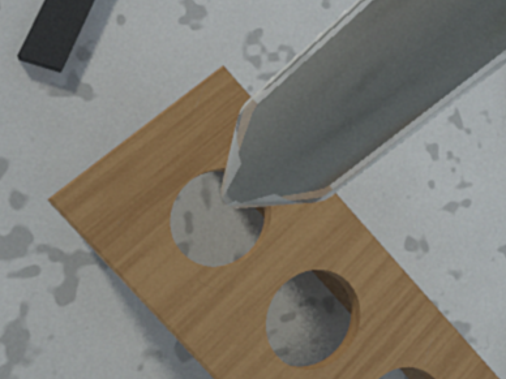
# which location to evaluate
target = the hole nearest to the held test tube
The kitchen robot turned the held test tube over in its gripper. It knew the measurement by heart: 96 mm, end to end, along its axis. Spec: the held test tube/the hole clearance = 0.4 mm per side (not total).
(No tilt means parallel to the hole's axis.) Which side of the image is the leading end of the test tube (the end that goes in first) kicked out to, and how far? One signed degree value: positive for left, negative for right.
18°
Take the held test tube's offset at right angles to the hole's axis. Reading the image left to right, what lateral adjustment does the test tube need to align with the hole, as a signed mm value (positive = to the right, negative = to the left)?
+5.1 mm
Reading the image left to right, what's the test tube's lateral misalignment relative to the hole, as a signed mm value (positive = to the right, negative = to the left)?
-5.1 mm
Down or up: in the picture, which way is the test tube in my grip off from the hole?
up
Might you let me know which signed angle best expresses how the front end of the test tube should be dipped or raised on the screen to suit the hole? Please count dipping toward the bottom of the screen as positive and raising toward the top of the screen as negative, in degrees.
-22°
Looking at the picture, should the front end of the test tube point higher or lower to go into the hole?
higher
